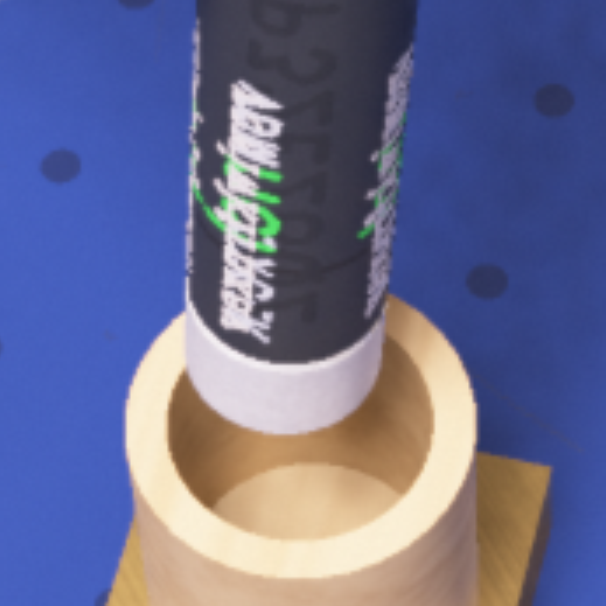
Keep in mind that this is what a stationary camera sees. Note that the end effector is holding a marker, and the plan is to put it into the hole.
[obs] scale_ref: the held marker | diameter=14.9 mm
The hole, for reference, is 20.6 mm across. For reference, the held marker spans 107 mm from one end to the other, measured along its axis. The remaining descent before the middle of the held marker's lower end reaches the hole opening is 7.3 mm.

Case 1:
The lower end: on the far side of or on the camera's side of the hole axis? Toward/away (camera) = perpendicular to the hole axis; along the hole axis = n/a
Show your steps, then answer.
Lower end at [281, 355], hole at [299, 422]
Gap along the axis ≈ 7.3 mm
Pushed straight in, it lands at [286, 404]
Its miss has a component of 18.9 px away from the camera
Scale that way ≈ 11.35 px/mm
Offset = 18.9 / 11.35 = 1.7 mm
Answer: far side

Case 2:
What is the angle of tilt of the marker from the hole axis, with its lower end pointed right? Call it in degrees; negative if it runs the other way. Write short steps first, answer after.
Lower end at [281, 355]
30 mm back along its center line: [297, 130]
If it were straight, that would be at [263, 136]
The difference has a component of 34.8 px right
At about 14.3 px/mm, that's 34.8 / 14.3 = 2.4 mm
Its top leans asin(2.4 / 30) = 5° that way, so its lower end points left
Answer: -5

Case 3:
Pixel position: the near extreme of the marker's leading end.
[287, 429]

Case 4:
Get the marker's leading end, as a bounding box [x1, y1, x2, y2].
[197, 284, 366, 428]

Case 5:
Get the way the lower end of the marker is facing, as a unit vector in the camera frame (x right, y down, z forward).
[0.02, 0.60, 0.80]
